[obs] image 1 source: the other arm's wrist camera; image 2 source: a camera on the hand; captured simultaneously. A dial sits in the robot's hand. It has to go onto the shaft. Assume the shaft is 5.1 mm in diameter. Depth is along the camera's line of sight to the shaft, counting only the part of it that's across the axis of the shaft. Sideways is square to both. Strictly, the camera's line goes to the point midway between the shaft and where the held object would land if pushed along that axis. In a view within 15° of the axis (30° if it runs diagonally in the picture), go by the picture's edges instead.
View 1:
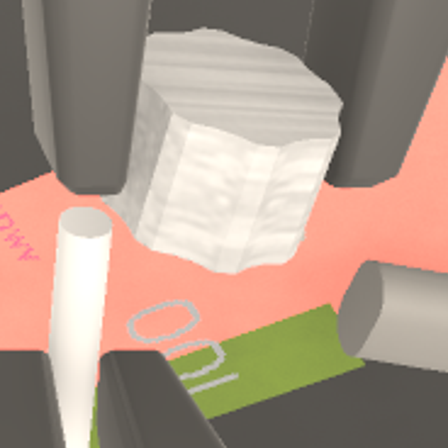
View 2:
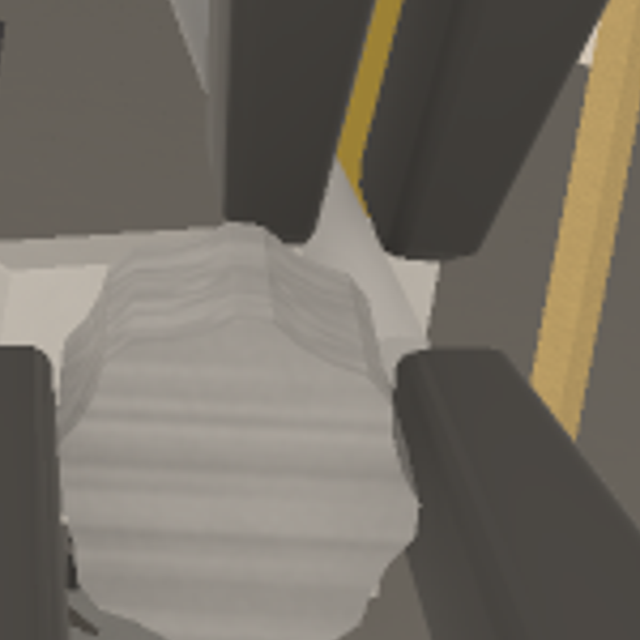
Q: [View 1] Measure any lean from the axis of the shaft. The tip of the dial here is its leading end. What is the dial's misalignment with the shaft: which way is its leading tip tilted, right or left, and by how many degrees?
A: Left, 8.1 degrees
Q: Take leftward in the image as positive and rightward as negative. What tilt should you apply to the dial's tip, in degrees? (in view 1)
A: -8.1°
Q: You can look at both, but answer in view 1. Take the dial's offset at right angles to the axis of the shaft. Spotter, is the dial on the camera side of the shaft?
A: No
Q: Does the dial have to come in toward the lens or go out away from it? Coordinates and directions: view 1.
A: in
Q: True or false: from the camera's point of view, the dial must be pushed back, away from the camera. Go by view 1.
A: False
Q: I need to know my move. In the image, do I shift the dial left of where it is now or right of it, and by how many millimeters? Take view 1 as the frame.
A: Left of it, 10.4 mm
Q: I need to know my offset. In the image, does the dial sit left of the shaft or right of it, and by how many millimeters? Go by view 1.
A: Right of it, 10.4 mm
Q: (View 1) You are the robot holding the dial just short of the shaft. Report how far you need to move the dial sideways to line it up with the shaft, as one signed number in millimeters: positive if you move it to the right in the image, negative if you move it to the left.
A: -10.4 mm
